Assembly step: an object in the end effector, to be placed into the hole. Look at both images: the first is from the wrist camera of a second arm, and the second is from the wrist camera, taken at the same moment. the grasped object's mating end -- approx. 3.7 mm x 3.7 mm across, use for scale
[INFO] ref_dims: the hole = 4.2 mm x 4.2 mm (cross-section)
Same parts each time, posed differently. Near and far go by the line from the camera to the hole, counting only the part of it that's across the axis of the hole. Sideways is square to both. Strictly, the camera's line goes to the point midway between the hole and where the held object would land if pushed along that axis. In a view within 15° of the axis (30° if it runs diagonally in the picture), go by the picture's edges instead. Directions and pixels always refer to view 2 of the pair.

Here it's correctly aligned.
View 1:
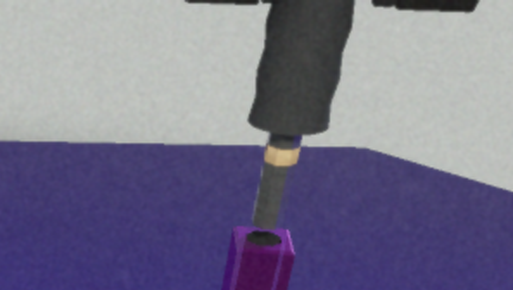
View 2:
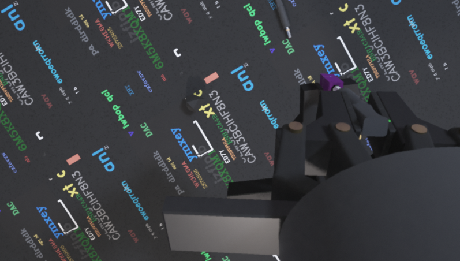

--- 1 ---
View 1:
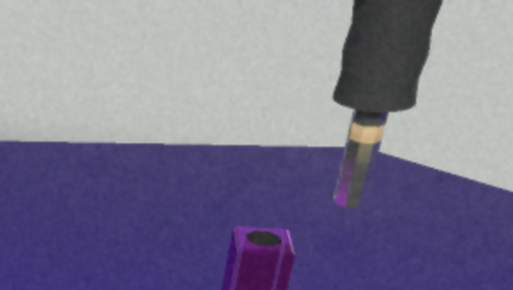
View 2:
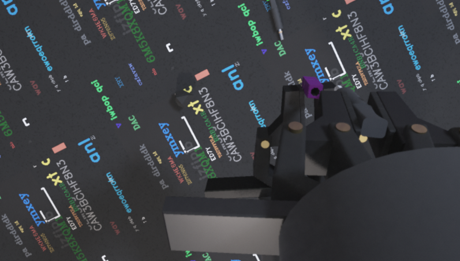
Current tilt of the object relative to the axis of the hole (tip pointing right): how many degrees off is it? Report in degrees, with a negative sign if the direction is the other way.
1
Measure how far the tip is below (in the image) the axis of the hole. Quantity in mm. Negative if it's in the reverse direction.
-2.5
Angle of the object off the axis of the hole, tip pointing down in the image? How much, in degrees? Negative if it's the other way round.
-1
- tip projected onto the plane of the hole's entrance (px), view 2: [336, 87]
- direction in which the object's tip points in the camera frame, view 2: [0.09, -0.33, 0.94]
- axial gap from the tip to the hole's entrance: 4.3 mm

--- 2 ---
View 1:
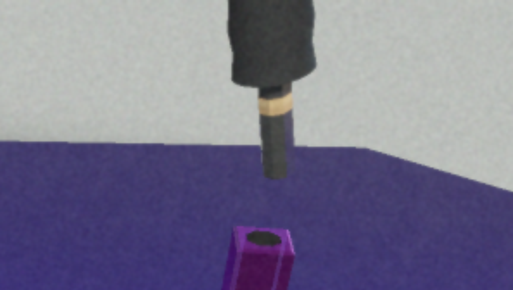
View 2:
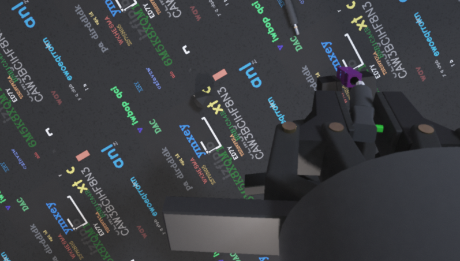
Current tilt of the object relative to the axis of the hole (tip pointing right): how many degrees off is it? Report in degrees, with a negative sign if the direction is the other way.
14
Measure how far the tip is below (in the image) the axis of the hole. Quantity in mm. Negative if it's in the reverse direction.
0.0
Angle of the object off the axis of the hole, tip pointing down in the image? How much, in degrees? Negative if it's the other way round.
-6
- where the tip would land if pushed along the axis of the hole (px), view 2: [354, 80]
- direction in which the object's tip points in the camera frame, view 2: [0.31, -0.39, 0.86]
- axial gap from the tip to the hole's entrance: 9.0 mm

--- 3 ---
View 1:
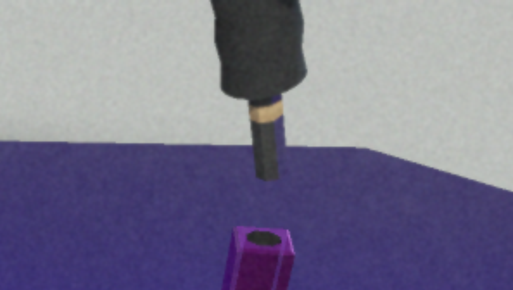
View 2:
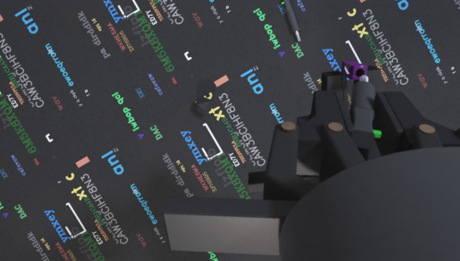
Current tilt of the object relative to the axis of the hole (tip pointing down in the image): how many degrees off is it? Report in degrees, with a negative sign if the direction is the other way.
-19
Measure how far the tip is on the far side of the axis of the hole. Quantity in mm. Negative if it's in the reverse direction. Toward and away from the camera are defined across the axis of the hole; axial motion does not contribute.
-0.3
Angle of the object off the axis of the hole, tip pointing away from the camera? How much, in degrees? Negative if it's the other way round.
9
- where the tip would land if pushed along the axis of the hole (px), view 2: [357, 76]
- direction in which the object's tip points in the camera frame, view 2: [0.34, -0.48, 0.81]
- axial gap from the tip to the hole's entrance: 9.6 mm
